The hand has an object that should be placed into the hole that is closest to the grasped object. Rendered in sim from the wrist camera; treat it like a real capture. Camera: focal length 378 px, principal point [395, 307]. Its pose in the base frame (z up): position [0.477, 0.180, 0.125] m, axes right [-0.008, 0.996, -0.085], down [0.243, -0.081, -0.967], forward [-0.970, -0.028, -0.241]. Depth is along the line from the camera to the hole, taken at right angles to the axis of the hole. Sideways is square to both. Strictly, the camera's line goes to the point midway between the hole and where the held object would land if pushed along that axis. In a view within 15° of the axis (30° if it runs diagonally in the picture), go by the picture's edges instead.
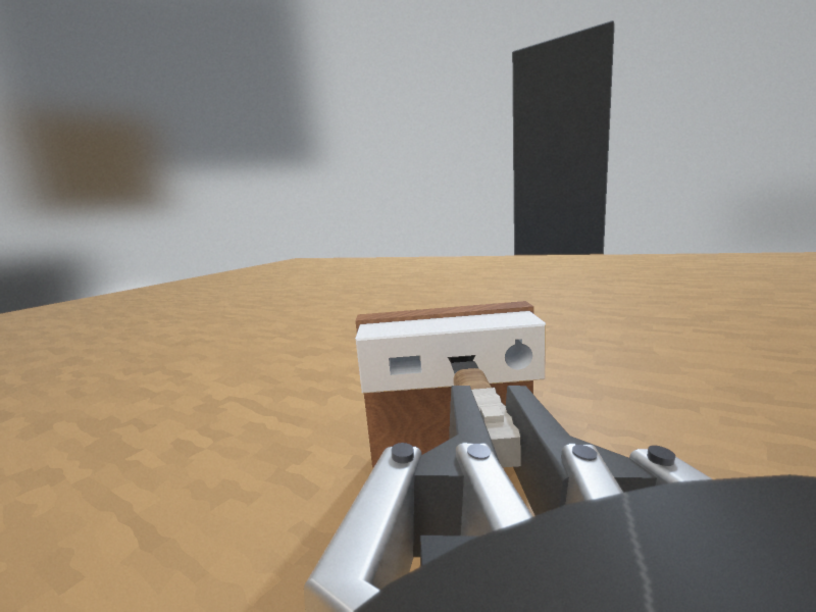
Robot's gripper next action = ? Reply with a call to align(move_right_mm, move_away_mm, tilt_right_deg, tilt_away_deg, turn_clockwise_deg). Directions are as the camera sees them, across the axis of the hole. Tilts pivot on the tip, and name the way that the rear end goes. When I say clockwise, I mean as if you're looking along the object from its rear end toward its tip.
align(0.3, 0.0, 0, 0, 0)
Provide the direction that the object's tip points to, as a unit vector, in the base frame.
[-1.00, -0.01, 0.00]
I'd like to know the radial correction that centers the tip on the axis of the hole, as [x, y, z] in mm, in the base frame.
[0.0, 0.3, 0.1]
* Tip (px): [462, 365]
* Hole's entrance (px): [461, 361]
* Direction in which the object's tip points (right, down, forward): [0.00, -0.24, 0.97]
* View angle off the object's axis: 25°
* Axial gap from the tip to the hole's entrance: 4.6 mm
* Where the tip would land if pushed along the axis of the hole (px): [461, 361]
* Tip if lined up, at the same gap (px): [463, 365]
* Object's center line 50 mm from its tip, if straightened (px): [493, 437]
